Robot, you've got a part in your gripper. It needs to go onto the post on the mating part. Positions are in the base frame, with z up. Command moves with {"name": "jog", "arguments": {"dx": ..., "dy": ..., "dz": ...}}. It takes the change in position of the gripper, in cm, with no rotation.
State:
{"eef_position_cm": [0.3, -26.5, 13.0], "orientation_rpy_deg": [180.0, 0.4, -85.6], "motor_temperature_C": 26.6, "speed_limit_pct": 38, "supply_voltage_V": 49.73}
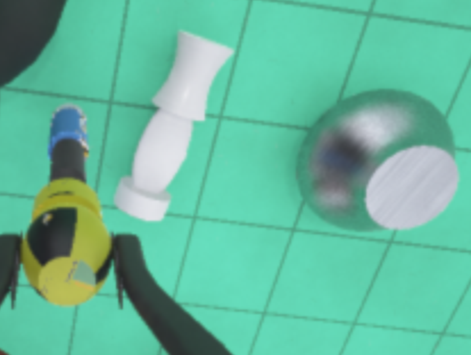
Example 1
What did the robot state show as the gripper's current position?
[0.3, -26.5, 13.0]
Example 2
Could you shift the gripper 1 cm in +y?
{"name": "jog", "arguments": {"dx": 0.0, "dy": 1.0, "dz": 0.0}}
